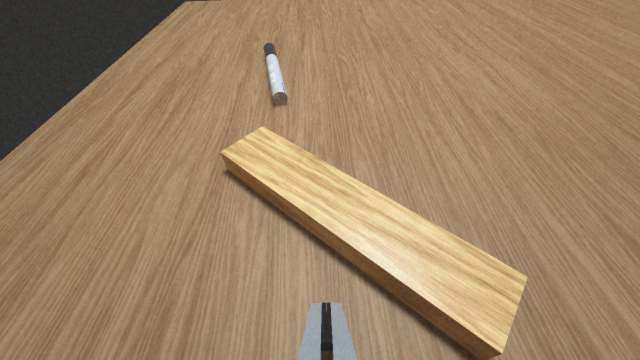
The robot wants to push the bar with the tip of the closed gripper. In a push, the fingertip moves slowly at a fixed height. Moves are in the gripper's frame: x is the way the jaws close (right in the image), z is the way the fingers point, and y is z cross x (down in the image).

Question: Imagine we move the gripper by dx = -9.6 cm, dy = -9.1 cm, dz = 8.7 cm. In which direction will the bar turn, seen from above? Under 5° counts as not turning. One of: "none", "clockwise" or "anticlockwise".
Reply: none
